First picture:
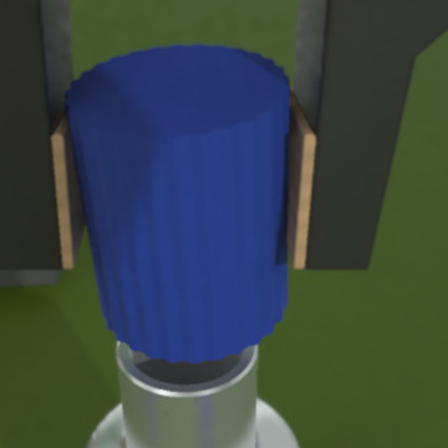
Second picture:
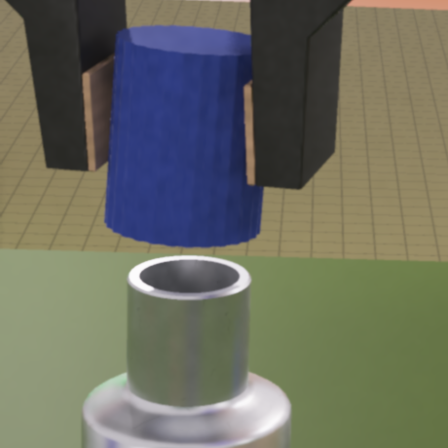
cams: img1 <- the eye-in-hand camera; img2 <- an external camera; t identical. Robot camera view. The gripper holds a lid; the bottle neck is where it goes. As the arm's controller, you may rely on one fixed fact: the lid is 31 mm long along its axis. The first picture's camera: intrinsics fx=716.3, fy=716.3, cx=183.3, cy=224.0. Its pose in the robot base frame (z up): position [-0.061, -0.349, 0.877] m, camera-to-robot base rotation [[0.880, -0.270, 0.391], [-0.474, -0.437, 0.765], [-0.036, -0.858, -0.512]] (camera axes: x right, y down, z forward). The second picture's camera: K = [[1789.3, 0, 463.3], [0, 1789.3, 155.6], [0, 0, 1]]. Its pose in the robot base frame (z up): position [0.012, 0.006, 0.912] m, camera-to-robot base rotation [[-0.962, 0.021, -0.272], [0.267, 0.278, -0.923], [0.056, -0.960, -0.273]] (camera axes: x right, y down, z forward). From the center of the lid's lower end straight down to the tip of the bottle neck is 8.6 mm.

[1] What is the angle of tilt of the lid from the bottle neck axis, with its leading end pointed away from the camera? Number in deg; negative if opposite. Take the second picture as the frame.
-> -3
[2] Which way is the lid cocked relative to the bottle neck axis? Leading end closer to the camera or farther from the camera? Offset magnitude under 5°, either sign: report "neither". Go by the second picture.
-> neither
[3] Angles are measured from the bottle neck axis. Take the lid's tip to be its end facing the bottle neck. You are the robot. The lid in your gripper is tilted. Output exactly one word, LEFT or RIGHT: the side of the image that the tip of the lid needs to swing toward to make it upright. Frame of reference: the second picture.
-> RIGHT
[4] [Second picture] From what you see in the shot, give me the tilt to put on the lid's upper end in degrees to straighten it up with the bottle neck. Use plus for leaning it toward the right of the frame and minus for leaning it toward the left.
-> -3°
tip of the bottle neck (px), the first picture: (186, 344)
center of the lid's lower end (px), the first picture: (194, 296)
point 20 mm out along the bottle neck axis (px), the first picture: (181, 225)
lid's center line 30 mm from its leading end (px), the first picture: (177, 96)
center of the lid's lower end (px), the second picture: (182, 225)
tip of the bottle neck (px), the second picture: (189, 275)
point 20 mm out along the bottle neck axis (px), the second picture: (191, 160)
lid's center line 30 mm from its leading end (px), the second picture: (195, 48)
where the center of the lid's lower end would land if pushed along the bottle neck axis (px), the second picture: (182, 274)
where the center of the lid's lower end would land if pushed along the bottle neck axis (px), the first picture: (195, 344)
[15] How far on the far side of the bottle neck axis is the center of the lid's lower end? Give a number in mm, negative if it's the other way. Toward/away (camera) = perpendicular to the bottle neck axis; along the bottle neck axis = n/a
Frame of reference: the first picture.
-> -0.1
